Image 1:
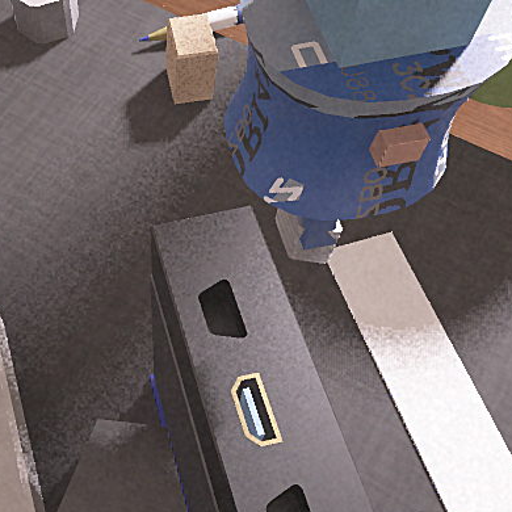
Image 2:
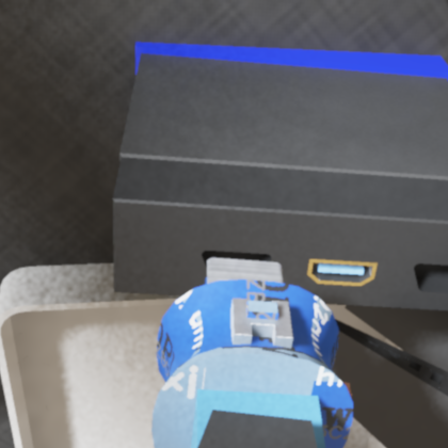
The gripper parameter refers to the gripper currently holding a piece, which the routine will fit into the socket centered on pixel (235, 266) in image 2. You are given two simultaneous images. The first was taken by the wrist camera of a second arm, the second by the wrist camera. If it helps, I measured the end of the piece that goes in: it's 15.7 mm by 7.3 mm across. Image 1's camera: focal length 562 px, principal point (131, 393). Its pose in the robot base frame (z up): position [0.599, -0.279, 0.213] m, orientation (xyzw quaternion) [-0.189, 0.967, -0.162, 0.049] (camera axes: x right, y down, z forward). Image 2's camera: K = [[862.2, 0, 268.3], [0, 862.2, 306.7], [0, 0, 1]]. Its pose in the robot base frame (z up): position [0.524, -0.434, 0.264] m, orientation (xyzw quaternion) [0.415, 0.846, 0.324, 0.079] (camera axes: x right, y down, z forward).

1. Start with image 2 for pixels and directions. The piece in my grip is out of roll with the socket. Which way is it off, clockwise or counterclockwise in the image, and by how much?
Clockwise, by 2°.
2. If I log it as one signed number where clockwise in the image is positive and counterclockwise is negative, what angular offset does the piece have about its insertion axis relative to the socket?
2°
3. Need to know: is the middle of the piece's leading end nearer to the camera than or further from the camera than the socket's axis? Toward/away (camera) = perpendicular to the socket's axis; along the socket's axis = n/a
Nearer
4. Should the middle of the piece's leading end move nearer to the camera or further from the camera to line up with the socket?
Further
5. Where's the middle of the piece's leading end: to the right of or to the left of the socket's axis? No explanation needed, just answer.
Right
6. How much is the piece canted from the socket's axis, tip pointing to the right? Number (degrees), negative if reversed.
-1
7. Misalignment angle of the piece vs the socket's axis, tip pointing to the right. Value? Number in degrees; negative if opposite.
-1
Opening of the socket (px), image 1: (220, 310)
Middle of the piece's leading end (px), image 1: (298, 235)
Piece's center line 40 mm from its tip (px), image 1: (362, 39)
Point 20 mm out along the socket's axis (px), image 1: (229, 255)
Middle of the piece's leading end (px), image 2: (242, 273)
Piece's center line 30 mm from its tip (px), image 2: (248, 368)
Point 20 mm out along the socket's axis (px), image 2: (236, 317)
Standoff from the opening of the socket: 22.2 mm
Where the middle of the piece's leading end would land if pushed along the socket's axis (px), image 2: (241, 218)
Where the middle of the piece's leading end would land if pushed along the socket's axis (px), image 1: (278, 299)
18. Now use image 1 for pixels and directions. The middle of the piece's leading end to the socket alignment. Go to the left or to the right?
Left
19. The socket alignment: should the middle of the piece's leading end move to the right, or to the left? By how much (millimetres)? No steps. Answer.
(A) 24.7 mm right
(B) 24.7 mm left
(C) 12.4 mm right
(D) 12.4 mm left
D
